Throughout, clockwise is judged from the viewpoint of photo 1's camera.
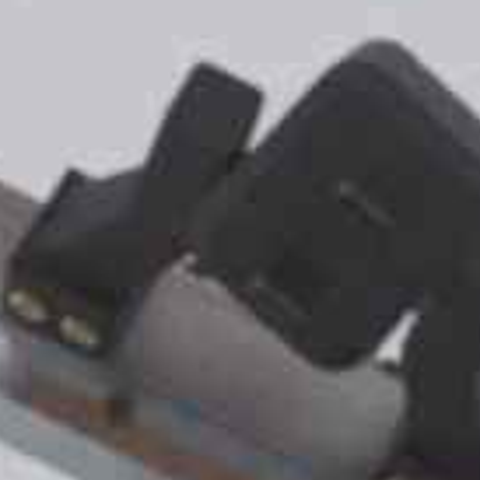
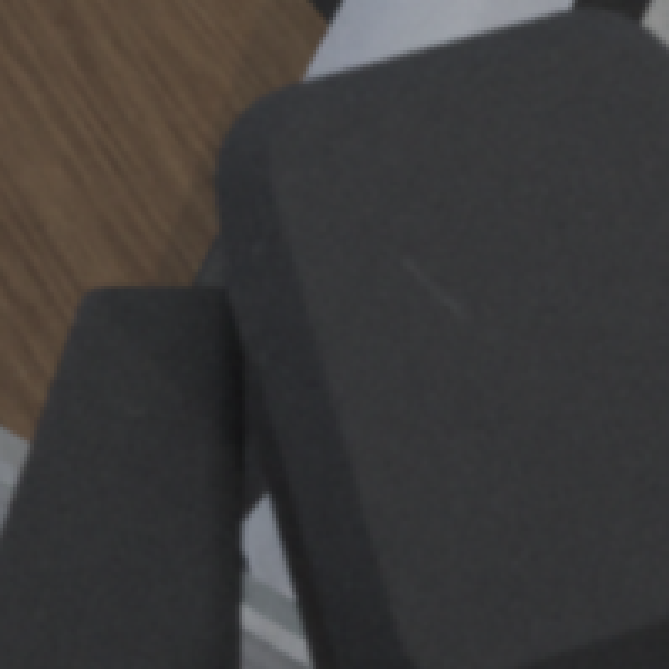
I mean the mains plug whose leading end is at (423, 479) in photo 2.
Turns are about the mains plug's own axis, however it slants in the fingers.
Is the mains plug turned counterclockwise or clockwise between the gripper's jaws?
clockwise
